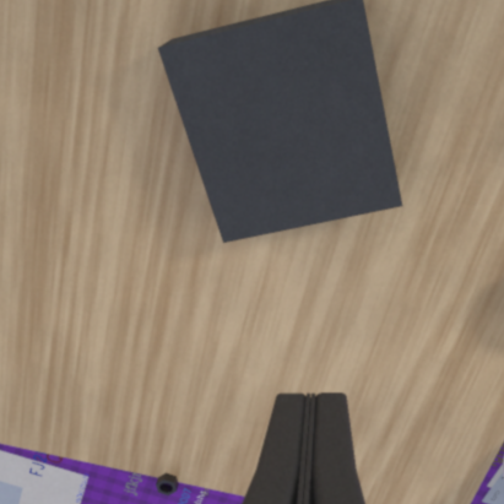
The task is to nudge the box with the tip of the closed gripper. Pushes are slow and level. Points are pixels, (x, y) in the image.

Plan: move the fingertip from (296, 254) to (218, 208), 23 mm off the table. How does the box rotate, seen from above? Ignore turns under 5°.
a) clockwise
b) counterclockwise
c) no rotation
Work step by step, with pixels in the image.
In the image, it goes mostly left.
The center of mass is at (288, 123). Projected to the push's height, it's at (287, 128).
The push's line passes below the center of mass.
Pushing left, below the center of mass, turns it clockwise.
Answer: a
